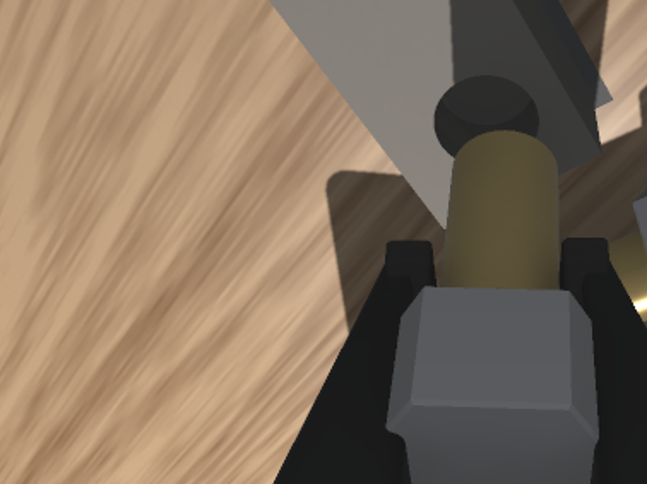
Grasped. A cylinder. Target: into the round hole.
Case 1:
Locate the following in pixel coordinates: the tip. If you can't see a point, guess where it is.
(505, 165)

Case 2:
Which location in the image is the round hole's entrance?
(486, 123)

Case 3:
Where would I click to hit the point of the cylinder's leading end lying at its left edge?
(465, 165)

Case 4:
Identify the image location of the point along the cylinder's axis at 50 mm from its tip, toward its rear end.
(493, 420)

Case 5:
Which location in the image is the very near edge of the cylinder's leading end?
(505, 133)

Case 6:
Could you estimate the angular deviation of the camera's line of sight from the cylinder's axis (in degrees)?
39 degrees

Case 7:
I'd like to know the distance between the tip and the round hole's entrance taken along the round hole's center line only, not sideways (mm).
7.2 mm

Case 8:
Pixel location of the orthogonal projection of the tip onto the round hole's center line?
(486, 147)

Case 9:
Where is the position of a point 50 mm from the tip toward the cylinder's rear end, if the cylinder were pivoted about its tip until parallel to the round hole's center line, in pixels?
(511, 396)

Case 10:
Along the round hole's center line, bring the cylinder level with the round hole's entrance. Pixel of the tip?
(504, 141)

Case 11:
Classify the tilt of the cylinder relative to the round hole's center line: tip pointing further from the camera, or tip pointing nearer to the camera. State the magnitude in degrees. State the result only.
Nearer, 5 degrees

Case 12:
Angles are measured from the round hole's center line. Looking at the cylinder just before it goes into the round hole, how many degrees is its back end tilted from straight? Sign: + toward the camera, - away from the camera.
-5°

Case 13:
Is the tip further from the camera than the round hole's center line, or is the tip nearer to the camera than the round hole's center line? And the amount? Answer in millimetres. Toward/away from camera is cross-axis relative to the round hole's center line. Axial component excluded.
Further, 3.5 mm

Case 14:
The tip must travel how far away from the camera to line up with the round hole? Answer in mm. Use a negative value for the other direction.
-3.5

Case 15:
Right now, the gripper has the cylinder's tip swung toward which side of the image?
Right

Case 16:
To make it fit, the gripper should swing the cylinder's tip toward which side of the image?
Left

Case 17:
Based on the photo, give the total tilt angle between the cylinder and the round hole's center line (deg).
6 degrees
